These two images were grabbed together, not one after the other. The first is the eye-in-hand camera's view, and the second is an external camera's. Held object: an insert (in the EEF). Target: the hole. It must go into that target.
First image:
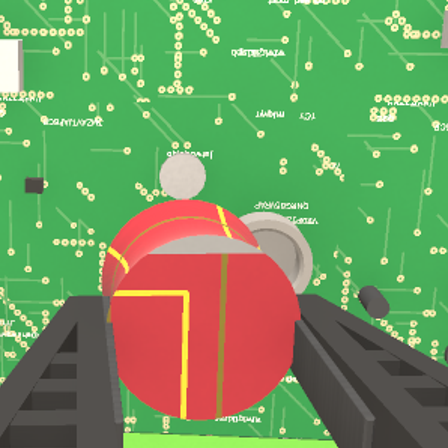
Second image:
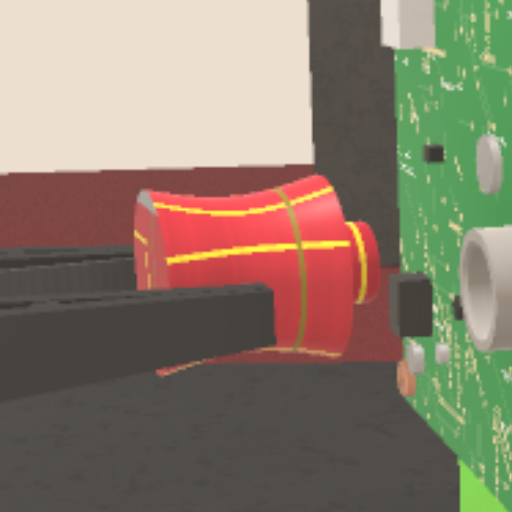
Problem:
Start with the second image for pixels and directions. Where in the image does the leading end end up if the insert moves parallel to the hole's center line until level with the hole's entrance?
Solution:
(444, 255)

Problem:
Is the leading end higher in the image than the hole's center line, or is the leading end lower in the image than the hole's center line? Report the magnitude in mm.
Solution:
Higher, 5 mm

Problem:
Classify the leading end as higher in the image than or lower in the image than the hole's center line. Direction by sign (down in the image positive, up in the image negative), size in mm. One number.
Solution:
-5

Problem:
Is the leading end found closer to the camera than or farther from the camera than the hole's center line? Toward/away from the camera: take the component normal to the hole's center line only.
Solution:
Farther

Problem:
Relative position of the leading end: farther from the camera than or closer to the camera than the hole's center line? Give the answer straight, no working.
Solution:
Farther

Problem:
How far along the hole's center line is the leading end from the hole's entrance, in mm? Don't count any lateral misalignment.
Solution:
11 mm

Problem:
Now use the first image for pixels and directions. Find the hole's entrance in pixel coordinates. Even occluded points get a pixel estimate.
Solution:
(265, 266)

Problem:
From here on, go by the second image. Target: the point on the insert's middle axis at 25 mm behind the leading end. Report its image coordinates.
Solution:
(187, 279)

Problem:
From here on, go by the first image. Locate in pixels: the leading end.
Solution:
(179, 270)

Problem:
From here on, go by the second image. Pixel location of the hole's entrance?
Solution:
(477, 290)

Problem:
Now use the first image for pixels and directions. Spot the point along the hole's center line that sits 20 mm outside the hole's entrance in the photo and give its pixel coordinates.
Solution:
(278, 299)

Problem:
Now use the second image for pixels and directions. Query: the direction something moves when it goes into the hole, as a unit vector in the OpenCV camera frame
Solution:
[0.99, -0.07, 0.10]

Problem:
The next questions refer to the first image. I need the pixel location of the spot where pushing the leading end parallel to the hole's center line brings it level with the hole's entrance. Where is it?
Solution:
(178, 254)

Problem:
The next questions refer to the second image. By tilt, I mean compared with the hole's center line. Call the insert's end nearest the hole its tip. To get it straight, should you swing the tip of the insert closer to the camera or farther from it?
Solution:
closer

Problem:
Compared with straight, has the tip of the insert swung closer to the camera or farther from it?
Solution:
farther

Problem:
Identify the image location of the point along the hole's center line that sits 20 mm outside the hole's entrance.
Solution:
(323, 302)

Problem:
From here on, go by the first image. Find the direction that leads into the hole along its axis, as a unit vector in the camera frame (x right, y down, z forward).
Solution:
[0.08, -0.29, 0.95]

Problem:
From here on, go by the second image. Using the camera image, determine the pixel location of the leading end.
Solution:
(367, 261)

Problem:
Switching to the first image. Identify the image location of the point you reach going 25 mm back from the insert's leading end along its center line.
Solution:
(198, 318)
